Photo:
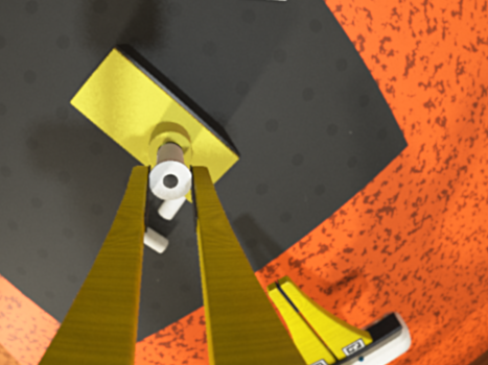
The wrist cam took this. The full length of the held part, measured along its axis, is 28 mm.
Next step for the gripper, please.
It's lined up and straight, so guide it straight in.
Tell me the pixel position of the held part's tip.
(170, 155)
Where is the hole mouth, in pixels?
(170, 153)
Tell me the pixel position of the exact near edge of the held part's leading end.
(169, 143)
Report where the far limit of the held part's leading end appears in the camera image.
(170, 167)
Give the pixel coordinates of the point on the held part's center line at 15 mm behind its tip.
(170, 168)
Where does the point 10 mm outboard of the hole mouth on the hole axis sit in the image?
(170, 161)
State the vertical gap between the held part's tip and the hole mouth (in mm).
3
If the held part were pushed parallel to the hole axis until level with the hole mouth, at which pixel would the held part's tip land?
(170, 153)
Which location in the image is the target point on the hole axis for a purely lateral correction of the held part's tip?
(170, 155)
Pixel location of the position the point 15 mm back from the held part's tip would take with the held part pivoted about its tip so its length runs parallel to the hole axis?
(170, 168)
